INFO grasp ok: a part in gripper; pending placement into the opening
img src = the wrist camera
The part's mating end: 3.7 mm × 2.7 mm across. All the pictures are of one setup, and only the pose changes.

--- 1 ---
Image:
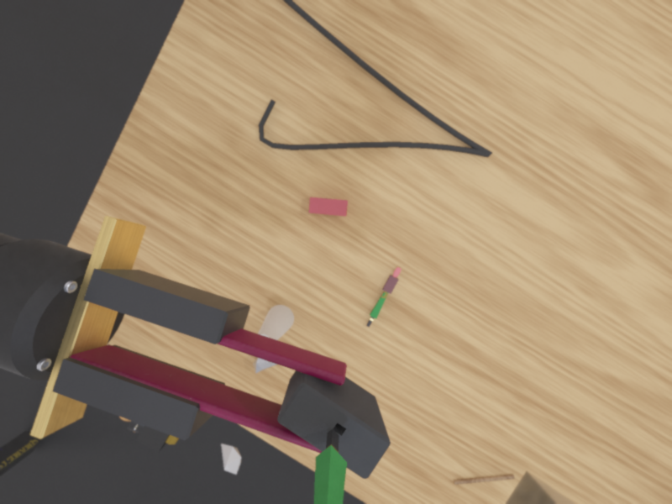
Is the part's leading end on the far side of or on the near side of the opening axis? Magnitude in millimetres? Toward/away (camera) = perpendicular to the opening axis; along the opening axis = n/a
1.4 mm to the far side
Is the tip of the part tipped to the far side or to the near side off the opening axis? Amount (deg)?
8° to the near side
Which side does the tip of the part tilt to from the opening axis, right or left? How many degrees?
4° right
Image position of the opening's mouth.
(339, 429)
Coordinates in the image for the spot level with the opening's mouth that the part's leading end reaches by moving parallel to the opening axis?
(333, 433)
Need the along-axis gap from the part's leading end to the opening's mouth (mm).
0.4

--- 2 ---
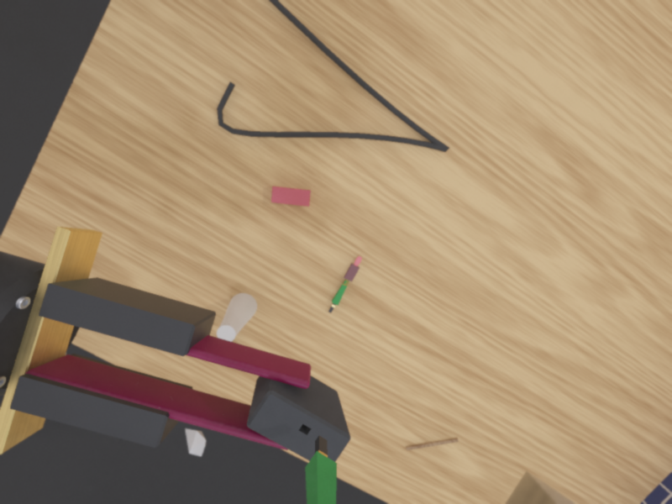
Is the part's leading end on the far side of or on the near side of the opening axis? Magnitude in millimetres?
2.8 mm to the near side
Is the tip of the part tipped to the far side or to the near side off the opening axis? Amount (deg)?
0°
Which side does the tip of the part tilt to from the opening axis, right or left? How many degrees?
5° right
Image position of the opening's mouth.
(304, 429)
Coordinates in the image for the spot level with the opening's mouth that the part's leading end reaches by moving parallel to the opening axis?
(318, 420)
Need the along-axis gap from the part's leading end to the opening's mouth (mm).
12.9

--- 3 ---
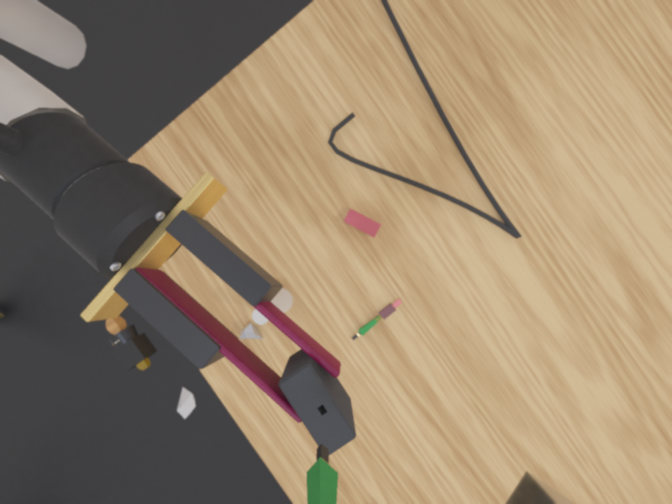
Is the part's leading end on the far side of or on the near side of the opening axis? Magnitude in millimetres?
1.2 mm to the far side
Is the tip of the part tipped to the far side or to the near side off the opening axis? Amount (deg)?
2° to the near side
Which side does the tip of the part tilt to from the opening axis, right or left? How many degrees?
1° left
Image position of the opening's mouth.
(322, 410)
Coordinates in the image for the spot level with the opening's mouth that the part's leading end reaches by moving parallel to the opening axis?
(323, 412)
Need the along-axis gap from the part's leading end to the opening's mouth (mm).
28.8

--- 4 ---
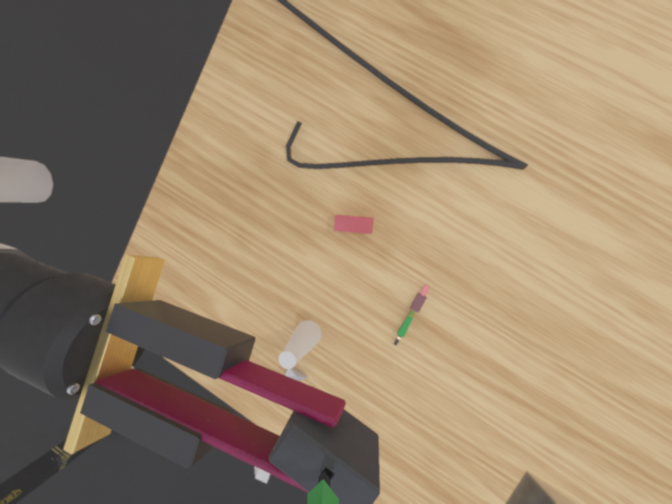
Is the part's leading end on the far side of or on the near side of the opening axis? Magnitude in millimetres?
0.9 mm to the far side
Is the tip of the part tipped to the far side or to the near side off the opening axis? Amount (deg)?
10° to the far side
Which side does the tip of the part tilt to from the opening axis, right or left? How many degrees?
5° left
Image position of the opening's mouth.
(327, 473)
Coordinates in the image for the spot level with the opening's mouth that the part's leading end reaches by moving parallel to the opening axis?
(325, 475)
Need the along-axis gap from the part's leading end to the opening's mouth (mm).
1.2

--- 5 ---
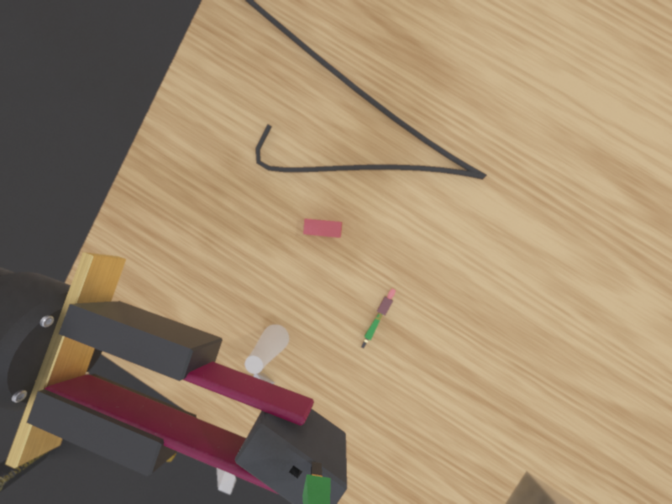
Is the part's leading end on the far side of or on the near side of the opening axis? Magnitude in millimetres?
4.0 mm to the near side
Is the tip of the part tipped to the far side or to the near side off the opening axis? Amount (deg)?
4° to the far side
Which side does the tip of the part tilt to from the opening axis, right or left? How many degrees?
5° left
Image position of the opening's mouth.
(295, 471)
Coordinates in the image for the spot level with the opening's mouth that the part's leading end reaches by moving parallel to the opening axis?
(316, 465)
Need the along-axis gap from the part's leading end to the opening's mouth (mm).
0.4

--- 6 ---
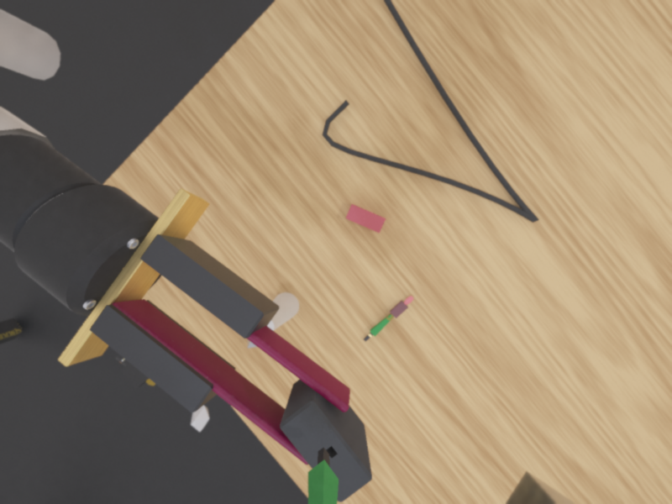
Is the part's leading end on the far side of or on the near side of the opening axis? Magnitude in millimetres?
6.4 mm to the near side
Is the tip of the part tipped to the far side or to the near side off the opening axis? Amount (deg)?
2° to the far side
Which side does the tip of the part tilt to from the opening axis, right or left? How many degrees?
2° left
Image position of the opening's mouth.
(331, 452)
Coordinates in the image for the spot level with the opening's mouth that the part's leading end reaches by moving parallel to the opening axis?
(324, 436)
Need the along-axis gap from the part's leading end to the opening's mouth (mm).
10.4

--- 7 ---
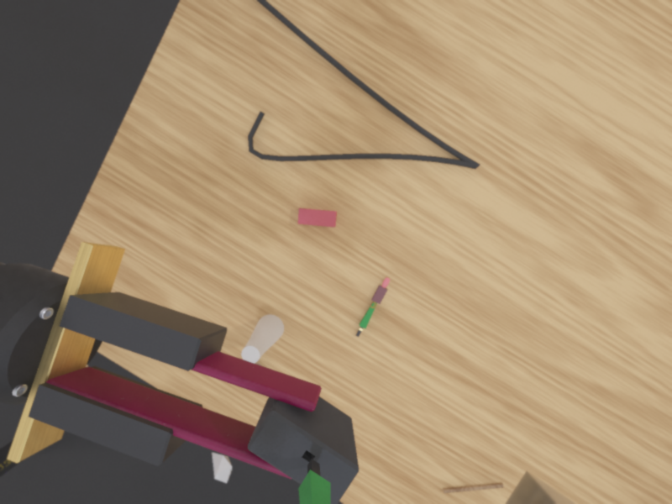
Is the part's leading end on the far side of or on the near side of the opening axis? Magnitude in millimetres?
1.2 mm to the far side
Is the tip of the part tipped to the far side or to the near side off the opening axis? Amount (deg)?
4° to the far side
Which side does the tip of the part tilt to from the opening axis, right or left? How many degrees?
4° left
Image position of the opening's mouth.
(308, 456)
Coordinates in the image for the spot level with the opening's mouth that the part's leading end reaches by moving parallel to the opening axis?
(313, 460)
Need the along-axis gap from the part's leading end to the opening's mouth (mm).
2.4

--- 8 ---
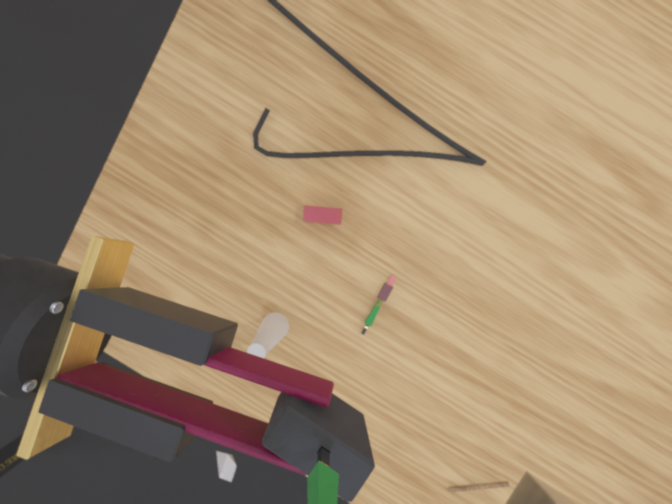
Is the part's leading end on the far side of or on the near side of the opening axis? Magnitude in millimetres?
0.0 mm
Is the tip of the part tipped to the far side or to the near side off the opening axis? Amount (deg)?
0°
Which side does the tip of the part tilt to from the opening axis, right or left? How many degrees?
0°
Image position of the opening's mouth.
(323, 452)
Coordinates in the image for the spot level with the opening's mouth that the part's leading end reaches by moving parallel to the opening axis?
(323, 452)
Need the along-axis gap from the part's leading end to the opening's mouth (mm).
0.2
